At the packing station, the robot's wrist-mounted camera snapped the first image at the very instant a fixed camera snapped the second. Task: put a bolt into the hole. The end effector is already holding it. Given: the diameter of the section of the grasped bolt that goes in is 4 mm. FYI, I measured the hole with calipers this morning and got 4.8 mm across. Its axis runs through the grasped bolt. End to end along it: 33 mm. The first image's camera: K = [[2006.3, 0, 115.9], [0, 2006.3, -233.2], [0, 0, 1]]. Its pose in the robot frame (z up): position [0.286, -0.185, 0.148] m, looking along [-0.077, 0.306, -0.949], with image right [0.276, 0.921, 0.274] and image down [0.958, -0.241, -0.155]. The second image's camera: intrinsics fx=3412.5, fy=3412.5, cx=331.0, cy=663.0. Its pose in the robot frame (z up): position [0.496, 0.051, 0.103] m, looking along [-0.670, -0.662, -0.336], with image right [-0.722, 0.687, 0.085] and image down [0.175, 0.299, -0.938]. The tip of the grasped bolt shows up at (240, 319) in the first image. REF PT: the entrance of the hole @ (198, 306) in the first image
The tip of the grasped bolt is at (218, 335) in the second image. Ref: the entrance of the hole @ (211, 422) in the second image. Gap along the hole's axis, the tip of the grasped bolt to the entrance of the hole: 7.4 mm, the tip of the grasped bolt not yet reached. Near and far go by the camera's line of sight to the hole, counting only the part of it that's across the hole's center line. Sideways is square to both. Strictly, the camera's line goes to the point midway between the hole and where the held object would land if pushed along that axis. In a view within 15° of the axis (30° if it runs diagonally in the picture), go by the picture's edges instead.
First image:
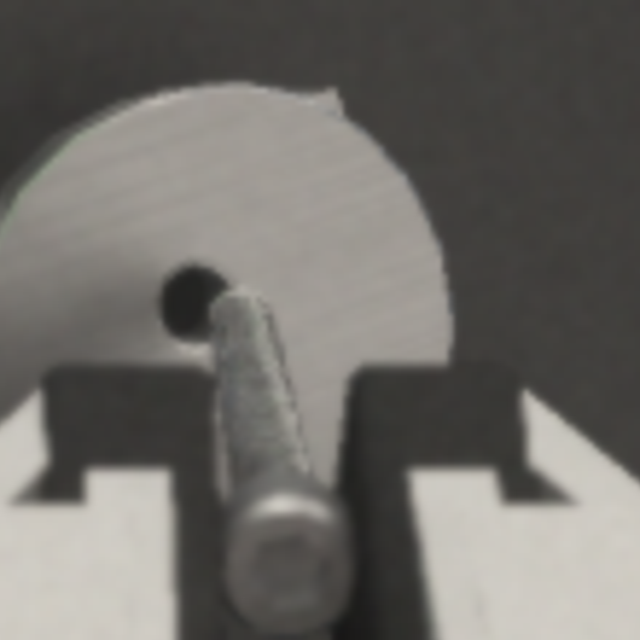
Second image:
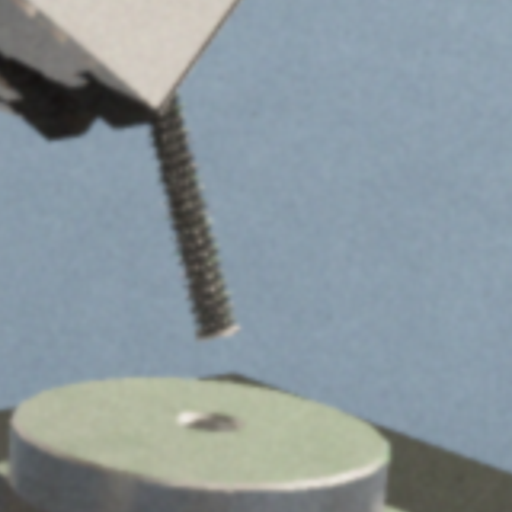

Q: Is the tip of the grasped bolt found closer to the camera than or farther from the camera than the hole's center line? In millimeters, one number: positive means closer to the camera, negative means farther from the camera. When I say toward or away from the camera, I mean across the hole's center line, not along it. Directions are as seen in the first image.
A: -0.2
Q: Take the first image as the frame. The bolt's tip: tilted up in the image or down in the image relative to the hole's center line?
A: Up
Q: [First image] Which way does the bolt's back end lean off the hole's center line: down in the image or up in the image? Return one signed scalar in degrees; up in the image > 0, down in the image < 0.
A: -17
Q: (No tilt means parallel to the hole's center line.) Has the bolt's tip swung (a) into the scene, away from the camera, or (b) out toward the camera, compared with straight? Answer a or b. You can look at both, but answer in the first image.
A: a
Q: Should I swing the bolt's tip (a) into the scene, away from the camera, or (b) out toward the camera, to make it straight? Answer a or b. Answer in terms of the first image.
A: b
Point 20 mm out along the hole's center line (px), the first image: (317, 343)
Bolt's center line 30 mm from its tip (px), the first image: (283, 543)
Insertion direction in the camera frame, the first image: [-0.27, 0.16, 0.95]
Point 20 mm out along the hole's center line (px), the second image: (229, 185)
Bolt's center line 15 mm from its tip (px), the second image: (174, 157)
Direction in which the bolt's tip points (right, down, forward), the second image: [0.23, 0.95, 0.19]
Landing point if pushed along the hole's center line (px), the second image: (211, 422)
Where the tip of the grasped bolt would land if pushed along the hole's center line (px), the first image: (201, 306)
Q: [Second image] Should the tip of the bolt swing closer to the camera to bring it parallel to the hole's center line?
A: No
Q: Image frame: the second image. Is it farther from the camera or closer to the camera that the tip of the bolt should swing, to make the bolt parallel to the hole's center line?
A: Farther
